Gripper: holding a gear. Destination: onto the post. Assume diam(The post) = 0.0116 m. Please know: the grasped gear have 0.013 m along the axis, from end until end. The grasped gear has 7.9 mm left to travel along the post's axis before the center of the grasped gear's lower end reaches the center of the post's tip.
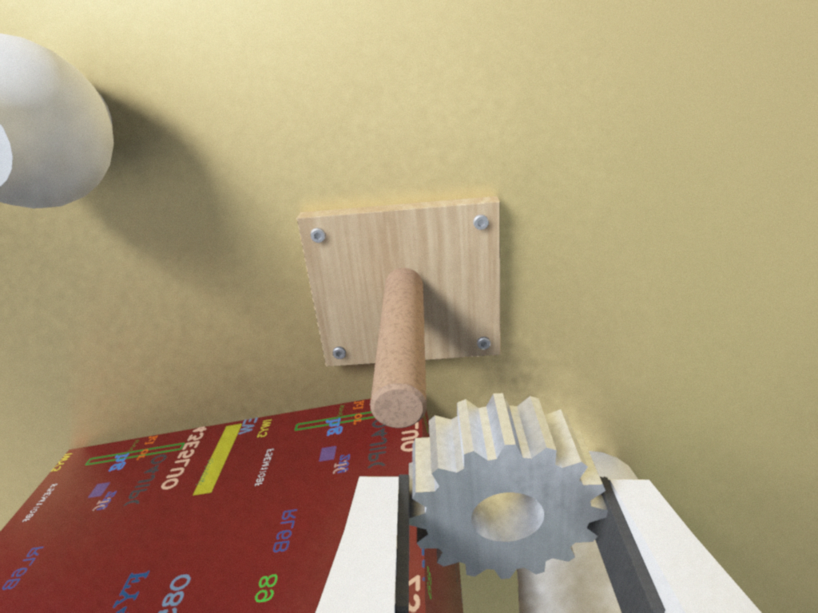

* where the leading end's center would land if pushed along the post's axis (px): [491, 434]
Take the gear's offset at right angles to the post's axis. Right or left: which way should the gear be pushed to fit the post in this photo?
It should be pushed to the left.
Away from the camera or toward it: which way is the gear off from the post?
away
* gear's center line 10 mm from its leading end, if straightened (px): [504, 504]
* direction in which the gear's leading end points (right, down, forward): [0.01, -0.48, 0.88]
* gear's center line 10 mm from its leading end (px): [504, 504]
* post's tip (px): [398, 408]
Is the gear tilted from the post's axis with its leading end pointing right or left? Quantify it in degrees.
0°
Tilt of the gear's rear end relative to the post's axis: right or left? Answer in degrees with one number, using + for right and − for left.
0
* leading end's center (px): [496, 462]
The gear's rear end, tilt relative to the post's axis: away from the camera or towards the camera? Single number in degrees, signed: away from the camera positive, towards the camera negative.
1
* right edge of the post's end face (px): [422, 407]
